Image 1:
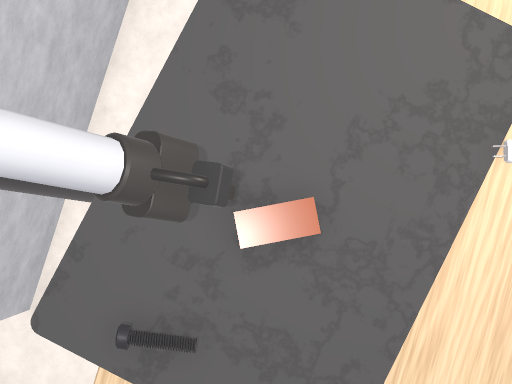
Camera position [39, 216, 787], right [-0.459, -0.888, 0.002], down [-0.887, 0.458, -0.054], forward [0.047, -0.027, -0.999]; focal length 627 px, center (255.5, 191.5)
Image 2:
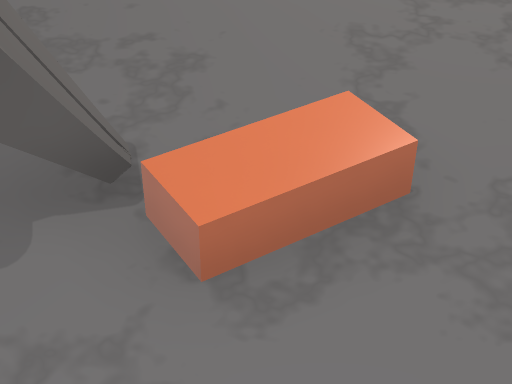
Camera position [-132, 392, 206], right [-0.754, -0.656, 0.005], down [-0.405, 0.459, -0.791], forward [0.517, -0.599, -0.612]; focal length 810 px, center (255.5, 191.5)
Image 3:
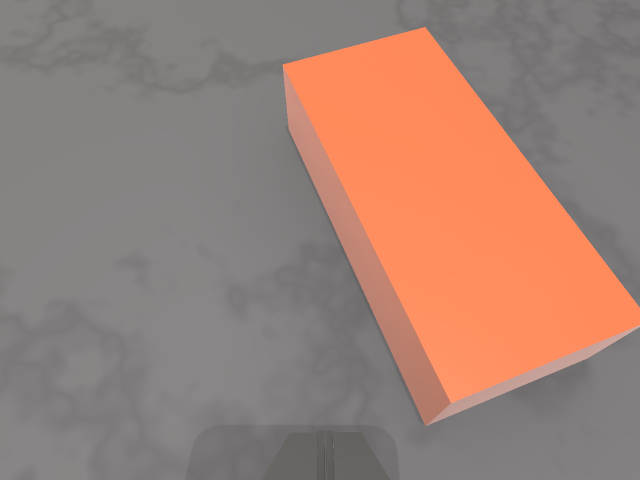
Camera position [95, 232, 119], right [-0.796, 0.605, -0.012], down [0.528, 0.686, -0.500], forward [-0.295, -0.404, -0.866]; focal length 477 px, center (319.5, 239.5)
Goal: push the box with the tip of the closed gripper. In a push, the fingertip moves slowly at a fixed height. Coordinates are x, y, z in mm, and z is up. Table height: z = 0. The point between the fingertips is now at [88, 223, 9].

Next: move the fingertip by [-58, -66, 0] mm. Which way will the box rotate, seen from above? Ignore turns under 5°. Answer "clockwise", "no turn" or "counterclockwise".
clockwise
